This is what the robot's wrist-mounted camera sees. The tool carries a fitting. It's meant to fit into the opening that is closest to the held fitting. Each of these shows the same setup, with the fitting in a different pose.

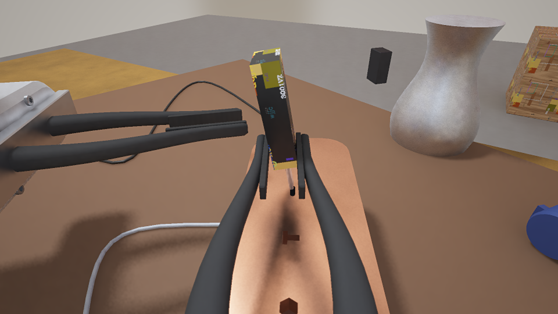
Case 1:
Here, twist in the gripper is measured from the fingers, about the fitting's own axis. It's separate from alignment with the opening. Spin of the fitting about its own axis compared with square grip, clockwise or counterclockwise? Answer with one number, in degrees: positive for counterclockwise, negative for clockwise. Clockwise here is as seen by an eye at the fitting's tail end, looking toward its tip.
0

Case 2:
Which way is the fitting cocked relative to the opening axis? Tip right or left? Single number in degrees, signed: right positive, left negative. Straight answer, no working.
9

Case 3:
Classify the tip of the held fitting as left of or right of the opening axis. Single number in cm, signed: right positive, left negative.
-0.06

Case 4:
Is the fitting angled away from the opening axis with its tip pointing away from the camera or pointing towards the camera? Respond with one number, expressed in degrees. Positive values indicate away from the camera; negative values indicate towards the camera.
-1
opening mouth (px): (292, 190)
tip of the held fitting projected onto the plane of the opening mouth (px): (291, 187)
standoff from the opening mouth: 0.15 cm

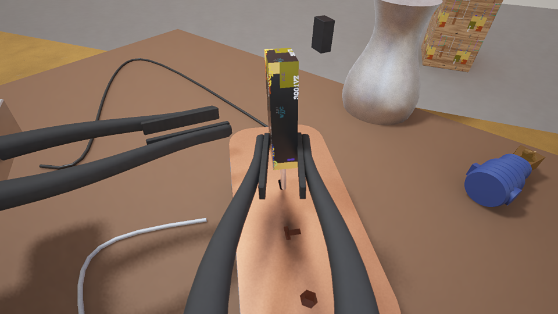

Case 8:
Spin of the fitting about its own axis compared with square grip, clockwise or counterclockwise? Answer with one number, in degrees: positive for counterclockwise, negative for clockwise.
8

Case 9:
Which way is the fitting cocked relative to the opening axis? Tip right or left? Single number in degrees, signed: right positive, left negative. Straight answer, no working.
3

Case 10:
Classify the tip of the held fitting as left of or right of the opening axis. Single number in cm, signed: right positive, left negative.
0.10

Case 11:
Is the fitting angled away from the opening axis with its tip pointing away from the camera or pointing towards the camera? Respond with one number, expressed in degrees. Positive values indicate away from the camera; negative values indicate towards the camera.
-7
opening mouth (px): (281, 184)
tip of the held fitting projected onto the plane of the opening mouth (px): (283, 189)
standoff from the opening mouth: 0.35 cm

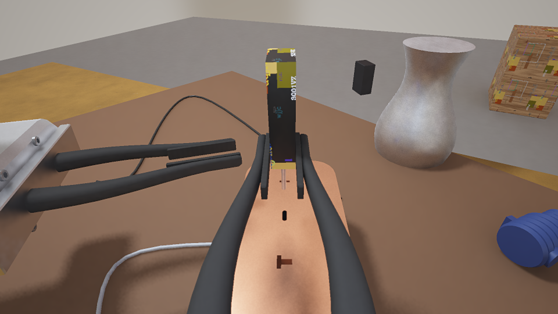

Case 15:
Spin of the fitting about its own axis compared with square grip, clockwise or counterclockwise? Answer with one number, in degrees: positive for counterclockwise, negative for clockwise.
0

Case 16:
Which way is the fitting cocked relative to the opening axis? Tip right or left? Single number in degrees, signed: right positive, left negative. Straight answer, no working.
0

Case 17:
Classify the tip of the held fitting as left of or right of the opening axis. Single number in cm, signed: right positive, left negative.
0.00

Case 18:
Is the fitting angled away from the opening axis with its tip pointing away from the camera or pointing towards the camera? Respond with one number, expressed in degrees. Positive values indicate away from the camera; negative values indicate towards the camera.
0
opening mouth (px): (284, 215)
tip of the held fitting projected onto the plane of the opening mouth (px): (284, 215)
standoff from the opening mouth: 2.12 cm

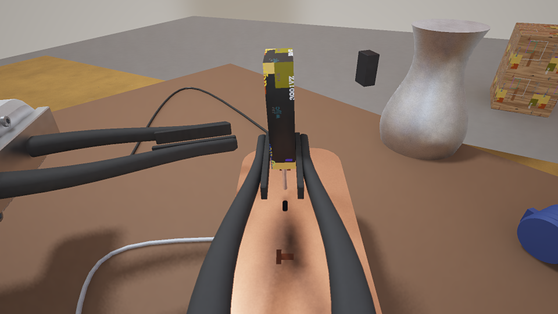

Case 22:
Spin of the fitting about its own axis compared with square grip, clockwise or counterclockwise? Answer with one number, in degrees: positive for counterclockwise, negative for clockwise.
0

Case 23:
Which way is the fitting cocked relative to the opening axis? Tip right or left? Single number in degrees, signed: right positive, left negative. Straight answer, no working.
1

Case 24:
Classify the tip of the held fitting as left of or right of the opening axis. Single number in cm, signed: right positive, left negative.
0.02

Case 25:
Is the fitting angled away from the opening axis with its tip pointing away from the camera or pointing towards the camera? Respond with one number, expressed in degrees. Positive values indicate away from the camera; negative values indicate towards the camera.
0
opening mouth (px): (285, 205)
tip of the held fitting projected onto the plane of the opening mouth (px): (285, 193)
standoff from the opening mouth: 0.53 cm
